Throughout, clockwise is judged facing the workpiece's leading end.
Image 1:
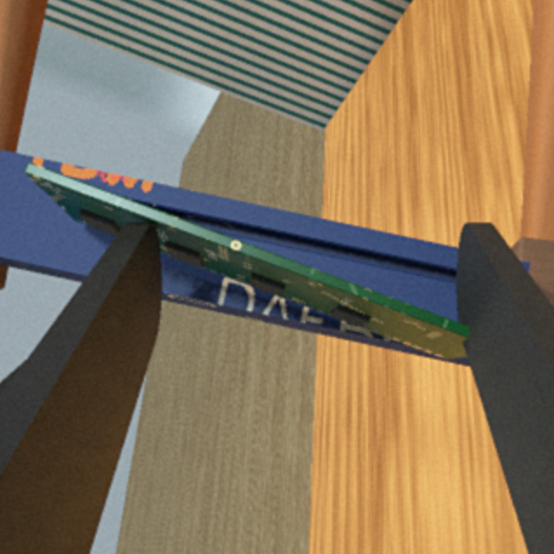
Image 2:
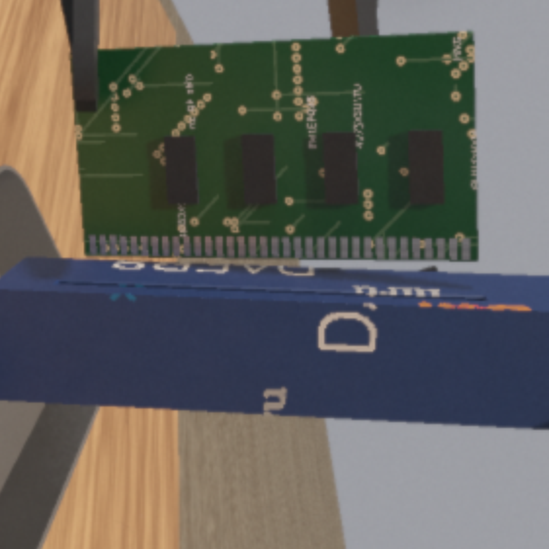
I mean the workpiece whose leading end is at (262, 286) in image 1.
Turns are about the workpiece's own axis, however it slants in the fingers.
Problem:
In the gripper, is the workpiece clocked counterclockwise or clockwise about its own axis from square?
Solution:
Counterclockwise
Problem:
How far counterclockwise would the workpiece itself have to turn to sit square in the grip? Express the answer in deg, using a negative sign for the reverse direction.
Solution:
-20
